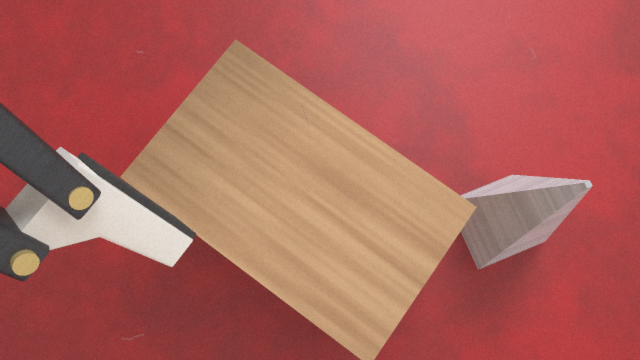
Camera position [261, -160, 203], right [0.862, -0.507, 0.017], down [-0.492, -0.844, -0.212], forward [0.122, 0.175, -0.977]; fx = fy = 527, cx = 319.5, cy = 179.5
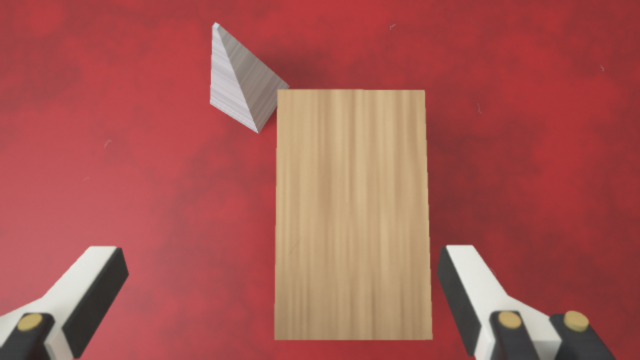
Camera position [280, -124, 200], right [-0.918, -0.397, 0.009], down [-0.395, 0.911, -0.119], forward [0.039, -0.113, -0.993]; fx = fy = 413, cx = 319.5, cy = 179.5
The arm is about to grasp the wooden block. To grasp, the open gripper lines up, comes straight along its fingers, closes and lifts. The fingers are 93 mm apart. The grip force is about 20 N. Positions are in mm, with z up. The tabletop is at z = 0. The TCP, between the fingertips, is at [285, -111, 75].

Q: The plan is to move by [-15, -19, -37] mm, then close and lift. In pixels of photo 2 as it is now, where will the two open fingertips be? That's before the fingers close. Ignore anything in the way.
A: [225, 224] and [463, 223]

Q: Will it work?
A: Yes.

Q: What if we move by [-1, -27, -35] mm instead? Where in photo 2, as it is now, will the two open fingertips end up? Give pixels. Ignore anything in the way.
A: [199, 190] and [438, 189]

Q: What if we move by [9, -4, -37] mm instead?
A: [153, 235] and [393, 234]

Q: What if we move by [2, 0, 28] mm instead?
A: [60, 265] and [464, 264]

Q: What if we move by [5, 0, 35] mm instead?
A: [32, 264] and [466, 263]

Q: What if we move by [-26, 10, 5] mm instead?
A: [185, 334] and [515, 332]

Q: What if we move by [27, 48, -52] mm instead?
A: [72, 332] and [297, 331]

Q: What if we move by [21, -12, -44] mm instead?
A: [142, 204] and [369, 204]
